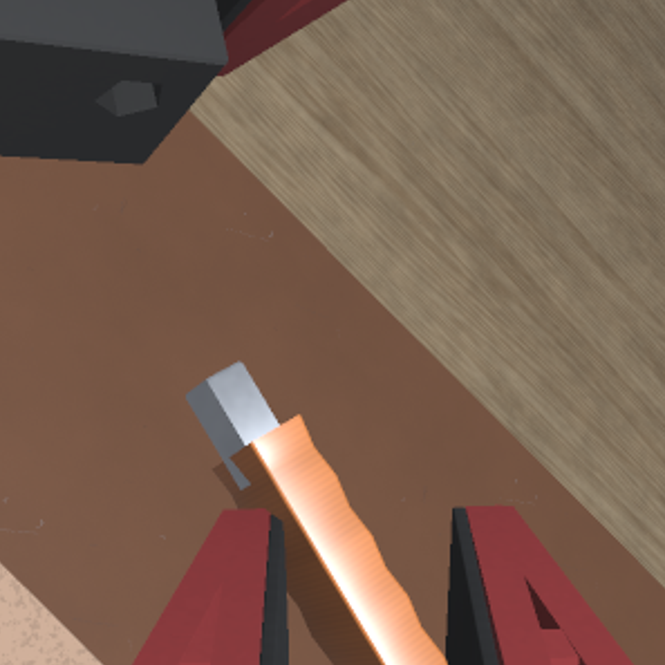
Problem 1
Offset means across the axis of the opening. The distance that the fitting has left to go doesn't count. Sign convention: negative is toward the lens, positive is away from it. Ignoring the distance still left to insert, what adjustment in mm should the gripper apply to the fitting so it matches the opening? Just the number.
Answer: 3
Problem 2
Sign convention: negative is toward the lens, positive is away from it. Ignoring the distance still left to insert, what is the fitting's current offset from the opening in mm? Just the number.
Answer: -3
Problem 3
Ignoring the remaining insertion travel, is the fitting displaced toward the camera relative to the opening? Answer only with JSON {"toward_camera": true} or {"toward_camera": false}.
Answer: {"toward_camera": true}
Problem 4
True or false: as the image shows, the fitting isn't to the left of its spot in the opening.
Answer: True
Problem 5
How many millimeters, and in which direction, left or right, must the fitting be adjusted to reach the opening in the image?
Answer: 2 mm, left
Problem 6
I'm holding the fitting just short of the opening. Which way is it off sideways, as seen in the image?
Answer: Right.
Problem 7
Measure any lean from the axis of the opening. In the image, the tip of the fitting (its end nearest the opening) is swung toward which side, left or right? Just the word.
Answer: left
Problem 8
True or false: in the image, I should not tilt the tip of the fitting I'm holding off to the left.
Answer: True
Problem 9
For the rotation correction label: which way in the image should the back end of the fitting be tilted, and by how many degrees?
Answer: Left, 19°
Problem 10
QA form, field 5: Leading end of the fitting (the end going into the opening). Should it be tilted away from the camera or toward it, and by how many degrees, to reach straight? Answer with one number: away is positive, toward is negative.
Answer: 9°
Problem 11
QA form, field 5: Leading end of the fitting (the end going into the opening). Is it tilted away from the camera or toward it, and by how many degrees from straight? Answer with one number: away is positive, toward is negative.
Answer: -9°
